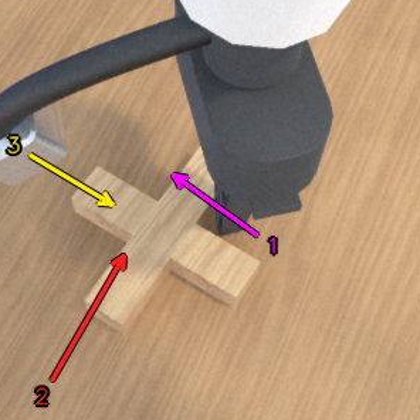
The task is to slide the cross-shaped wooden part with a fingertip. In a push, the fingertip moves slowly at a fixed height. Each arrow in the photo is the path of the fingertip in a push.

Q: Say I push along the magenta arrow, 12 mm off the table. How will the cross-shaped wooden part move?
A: It slides, and turns counterclockwise by about 30° (seen from above).
